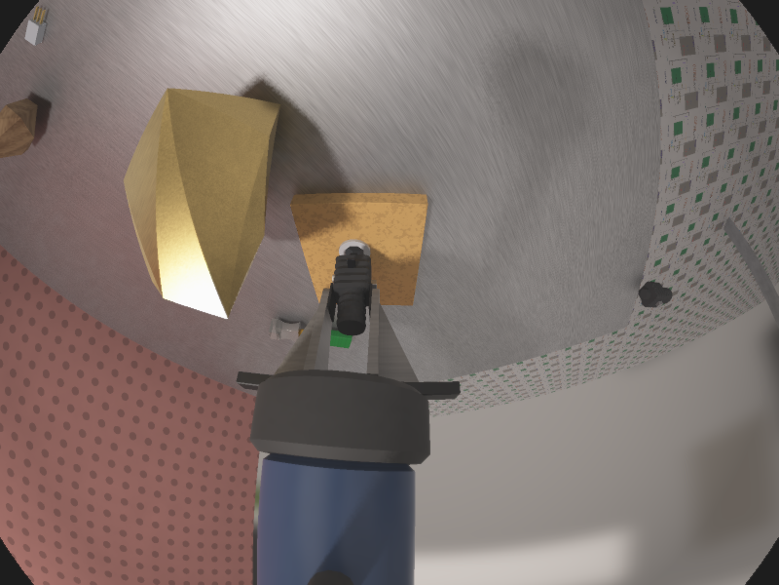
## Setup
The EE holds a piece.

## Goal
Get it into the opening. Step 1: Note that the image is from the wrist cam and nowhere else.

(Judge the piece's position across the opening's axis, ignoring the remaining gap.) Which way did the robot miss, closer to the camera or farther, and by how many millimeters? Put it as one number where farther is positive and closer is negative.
+3.2 mm

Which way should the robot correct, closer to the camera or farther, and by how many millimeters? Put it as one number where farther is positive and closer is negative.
-3.2 mm

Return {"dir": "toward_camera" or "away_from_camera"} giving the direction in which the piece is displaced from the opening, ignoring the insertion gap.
{"dir": "away_from_camera"}

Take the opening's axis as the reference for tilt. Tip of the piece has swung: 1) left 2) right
1
